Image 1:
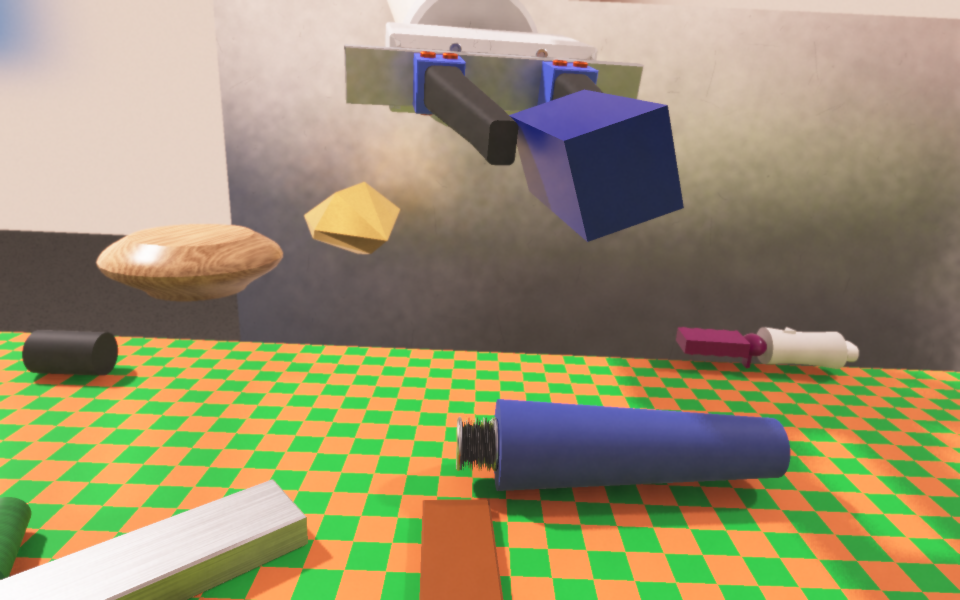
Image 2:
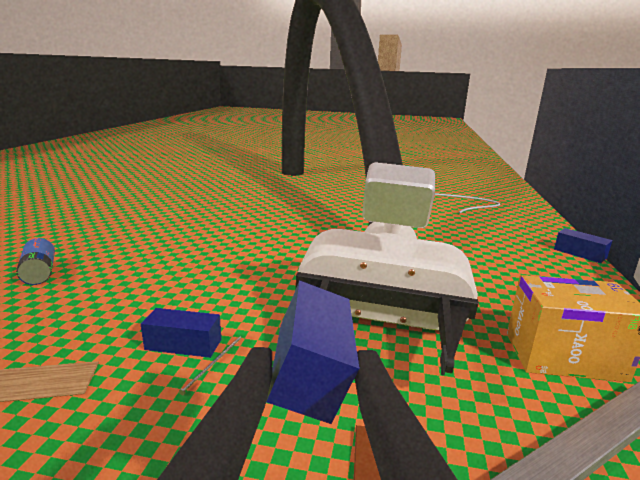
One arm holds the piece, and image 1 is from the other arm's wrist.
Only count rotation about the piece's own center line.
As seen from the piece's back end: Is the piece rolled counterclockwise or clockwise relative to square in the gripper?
Clockwise
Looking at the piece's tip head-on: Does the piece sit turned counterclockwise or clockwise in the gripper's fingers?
Counterclockwise
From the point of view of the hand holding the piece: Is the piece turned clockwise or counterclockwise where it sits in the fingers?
Clockwise
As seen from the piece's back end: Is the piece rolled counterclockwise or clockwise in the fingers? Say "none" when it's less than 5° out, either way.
Clockwise
